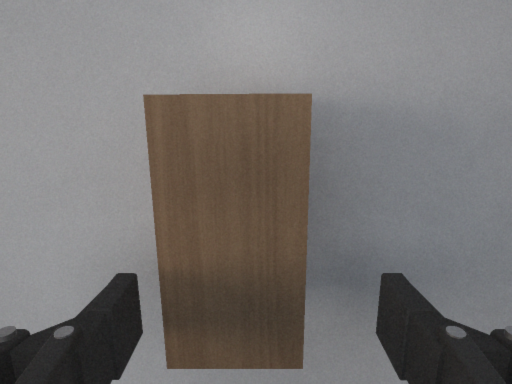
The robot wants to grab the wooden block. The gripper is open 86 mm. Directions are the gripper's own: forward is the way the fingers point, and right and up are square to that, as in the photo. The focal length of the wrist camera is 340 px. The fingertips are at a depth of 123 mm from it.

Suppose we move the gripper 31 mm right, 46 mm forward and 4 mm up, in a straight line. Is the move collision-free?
No.

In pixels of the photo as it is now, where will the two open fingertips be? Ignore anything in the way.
(234, 242) and (411, 242)

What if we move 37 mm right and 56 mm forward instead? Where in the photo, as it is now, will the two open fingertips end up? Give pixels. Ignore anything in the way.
(246, 243) and (412, 242)

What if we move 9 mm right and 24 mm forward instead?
(179, 272) and (379, 272)

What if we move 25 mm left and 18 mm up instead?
(64, 259) and (309, 258)

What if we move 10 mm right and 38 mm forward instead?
(188, 257) and (370, 257)

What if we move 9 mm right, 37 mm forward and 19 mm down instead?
(189, 295) and (368, 295)

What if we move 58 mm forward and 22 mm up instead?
(174, 201) and (342, 201)

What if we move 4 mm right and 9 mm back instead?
(142, 321) and (398, 321)
